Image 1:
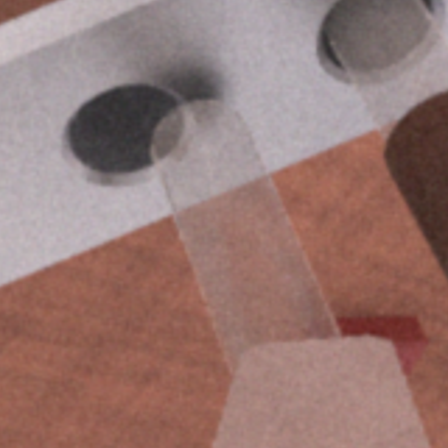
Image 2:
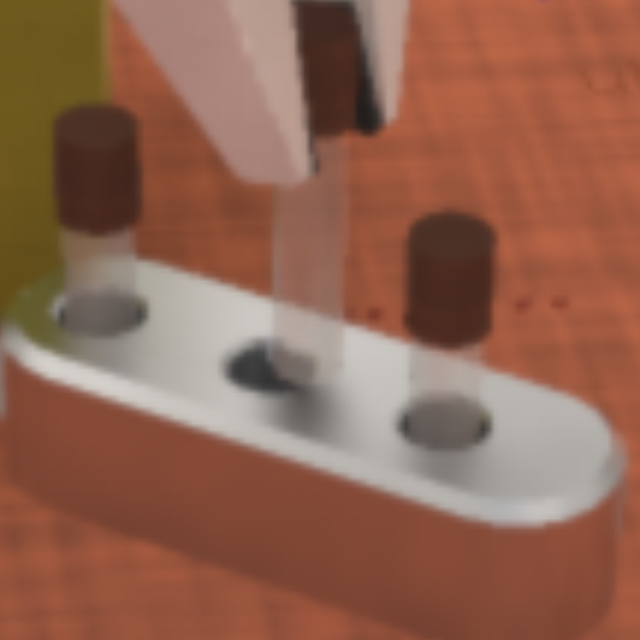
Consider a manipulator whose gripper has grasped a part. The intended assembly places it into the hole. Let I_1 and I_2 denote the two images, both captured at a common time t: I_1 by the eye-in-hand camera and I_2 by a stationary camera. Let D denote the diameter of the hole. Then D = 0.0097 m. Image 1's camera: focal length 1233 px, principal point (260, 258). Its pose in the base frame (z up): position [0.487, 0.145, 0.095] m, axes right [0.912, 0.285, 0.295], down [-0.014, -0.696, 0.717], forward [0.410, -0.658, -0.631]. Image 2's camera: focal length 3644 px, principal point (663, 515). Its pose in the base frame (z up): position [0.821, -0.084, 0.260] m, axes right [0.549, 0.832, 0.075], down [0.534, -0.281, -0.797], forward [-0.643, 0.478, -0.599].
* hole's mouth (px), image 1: (129, 137)
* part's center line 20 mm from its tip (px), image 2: (309, 217)

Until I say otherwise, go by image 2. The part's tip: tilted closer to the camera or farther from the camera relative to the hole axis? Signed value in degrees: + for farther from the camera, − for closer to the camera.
0
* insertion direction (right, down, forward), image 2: [-0.07, 0.80, 0.60]
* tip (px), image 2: (306, 366)
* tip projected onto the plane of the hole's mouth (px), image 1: (190, 118)
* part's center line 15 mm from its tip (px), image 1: (250, 267)
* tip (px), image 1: (196, 134)

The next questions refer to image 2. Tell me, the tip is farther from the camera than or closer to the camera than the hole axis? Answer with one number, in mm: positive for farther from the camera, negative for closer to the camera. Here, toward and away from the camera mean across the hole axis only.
-3.1
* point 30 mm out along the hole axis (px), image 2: (272, 140)
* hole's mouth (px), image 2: (269, 365)
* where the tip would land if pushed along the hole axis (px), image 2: (306, 381)
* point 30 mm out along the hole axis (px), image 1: (232, 431)

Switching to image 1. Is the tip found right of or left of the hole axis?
right

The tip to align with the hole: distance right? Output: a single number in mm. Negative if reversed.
-5.2
